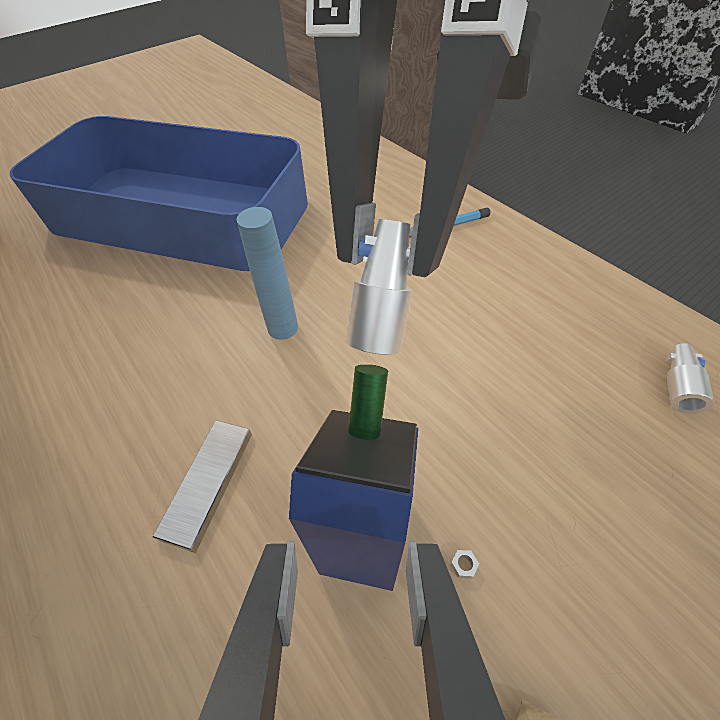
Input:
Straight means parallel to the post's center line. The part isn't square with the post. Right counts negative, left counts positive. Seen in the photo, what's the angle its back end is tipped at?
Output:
-3°
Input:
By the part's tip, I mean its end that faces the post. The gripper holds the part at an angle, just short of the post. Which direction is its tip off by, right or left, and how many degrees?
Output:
Left, 3 degrees
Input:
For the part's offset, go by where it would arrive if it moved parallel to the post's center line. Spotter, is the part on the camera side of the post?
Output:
No
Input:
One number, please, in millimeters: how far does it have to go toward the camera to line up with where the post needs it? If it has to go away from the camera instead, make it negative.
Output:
+4.4 mm
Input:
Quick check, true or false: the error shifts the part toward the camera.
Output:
False
